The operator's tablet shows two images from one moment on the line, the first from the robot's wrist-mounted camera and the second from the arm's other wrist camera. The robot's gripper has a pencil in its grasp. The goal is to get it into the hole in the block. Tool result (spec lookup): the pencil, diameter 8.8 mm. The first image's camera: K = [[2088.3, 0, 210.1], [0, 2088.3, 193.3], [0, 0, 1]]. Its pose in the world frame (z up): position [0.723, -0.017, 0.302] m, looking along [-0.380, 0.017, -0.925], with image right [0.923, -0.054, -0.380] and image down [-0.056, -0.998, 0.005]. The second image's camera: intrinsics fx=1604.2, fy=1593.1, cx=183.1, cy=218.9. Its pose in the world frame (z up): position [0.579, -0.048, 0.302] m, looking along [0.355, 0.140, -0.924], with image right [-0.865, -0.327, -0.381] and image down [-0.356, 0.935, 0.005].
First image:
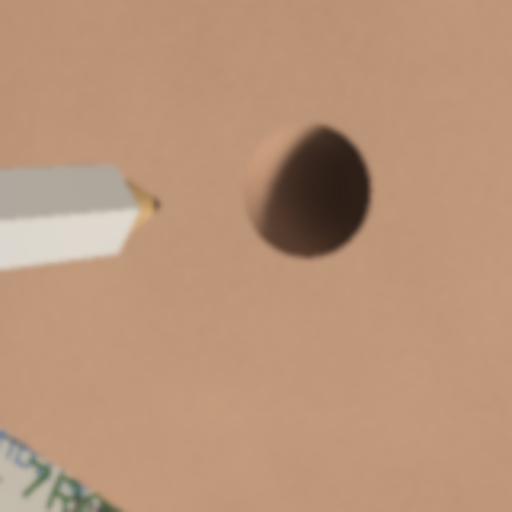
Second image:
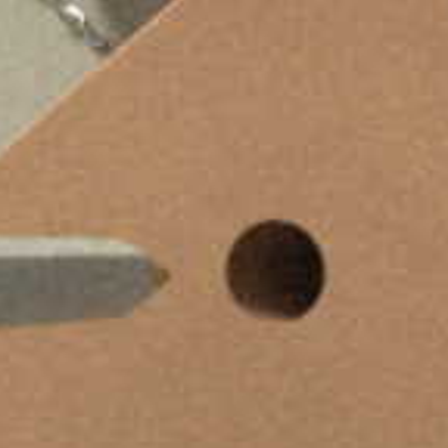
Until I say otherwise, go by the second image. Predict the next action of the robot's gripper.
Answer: It's lined up and straight, so guide it straight in.

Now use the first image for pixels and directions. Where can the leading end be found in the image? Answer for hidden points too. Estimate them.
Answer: [155, 204]

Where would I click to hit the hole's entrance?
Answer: [306, 190]

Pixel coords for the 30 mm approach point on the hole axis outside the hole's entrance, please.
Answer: [202, 191]

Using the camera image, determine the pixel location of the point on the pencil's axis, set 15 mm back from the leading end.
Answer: [85, 209]

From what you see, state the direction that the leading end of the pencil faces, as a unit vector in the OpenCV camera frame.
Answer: [0.38, -0.03, 0.93]

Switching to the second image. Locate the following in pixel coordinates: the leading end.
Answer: [166, 276]

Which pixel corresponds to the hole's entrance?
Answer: [274, 272]

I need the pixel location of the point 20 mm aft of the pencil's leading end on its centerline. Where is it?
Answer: [95, 279]

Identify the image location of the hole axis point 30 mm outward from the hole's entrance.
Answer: [196, 280]

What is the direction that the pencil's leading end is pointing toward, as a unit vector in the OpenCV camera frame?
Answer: [0.38, 0.02, 0.93]

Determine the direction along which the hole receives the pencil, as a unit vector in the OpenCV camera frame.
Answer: [0.38, 0.00, 0.92]

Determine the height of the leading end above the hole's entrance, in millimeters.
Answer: 40.7

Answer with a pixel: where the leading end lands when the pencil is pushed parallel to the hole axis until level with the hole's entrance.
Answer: [278, 265]

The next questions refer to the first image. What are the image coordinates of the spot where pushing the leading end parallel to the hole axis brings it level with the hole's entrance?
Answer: [305, 200]
